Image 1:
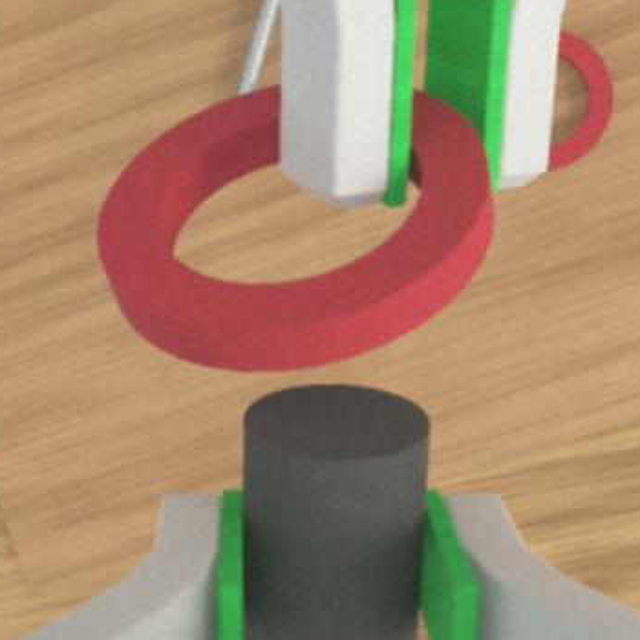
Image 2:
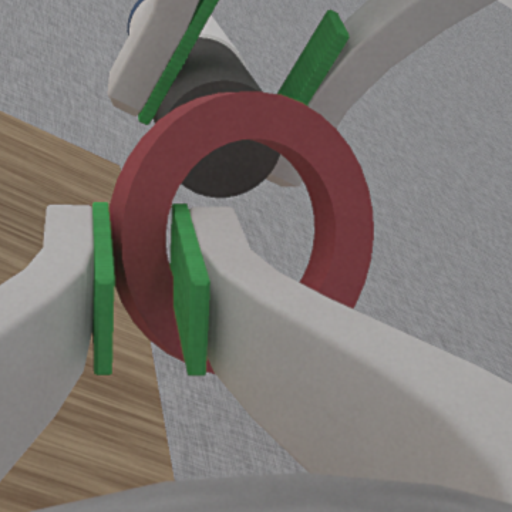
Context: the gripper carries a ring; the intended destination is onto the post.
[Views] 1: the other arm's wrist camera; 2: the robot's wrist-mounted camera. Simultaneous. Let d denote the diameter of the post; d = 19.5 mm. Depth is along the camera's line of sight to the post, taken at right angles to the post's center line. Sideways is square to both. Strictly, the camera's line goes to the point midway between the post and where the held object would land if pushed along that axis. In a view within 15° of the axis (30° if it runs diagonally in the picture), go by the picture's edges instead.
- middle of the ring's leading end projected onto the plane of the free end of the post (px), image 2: (219, 194)
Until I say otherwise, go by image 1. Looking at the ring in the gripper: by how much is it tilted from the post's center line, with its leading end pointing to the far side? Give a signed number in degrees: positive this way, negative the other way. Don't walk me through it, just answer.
23
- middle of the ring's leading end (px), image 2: (233, 231)
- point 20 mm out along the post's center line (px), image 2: (239, 176)
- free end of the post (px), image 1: (336, 419)
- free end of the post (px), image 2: (221, 140)
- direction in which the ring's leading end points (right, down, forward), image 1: [0.21, 0.70, 0.68]
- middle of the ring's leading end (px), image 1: (299, 236)
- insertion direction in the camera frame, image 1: [-0.01, 0.92, 0.38]
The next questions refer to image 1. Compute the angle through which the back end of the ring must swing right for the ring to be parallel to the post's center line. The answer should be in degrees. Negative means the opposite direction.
12
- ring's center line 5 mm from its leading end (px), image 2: (251, 234)
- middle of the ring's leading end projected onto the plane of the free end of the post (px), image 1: (295, 388)
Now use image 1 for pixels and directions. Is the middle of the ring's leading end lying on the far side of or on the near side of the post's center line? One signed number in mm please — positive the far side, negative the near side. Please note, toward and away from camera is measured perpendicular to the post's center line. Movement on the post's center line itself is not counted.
8.0
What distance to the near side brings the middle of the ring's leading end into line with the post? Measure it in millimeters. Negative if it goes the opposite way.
8.0
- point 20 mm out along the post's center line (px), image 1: (342, 235)
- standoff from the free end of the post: 17.4 mm
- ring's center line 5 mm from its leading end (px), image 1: (290, 198)
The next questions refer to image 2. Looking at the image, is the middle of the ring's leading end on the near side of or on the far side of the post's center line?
far side
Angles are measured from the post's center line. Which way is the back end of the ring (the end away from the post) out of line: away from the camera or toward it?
Toward it
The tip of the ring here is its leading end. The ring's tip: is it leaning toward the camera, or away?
away
